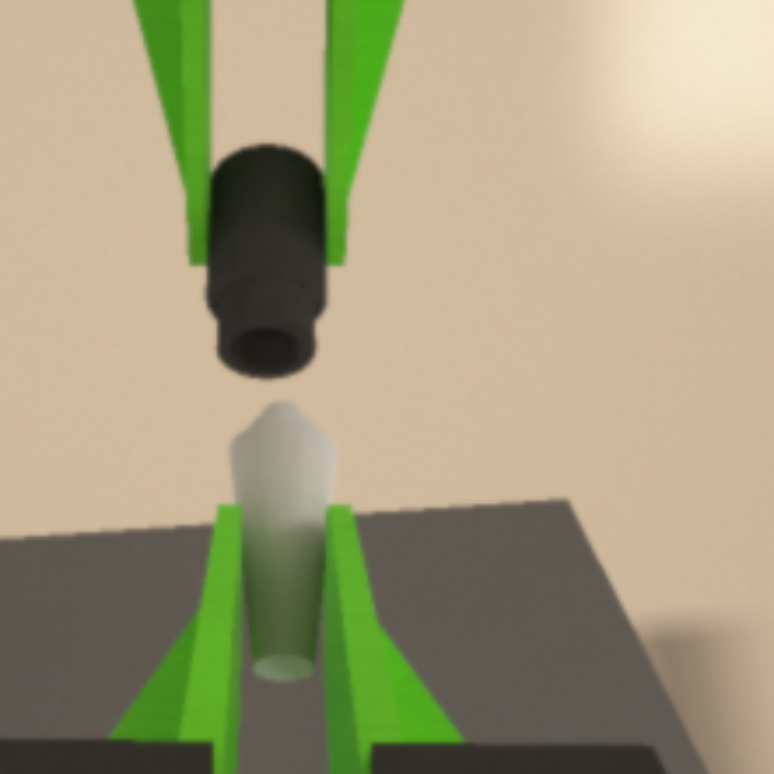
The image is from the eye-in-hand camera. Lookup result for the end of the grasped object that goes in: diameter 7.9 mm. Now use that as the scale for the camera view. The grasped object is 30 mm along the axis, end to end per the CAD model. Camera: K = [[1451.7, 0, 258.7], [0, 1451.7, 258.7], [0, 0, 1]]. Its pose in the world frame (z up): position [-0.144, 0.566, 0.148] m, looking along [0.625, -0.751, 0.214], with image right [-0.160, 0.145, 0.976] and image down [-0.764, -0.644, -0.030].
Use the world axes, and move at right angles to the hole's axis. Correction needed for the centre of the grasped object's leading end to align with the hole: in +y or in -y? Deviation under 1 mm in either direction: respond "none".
-y
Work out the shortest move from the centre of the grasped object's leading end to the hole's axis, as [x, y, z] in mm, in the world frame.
[0.3, -1.9, -1.6]
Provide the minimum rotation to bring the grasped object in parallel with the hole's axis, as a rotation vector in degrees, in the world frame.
[0, 0, 0]
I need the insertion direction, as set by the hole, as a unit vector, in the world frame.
[0.99, 0.00, 0.17]
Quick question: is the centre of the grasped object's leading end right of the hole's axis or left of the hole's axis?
Right
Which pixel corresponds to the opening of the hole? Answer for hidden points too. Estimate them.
[266, 349]
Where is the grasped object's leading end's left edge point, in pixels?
[264, 411]
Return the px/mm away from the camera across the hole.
5.3
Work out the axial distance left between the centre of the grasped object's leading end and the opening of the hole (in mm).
10
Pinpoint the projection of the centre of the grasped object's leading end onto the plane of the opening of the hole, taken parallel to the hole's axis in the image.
[282, 341]
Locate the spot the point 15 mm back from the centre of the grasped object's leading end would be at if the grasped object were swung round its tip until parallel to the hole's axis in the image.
[283, 532]
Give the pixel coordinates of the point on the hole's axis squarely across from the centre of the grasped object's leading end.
[265, 419]
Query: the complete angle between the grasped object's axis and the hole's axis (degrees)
0
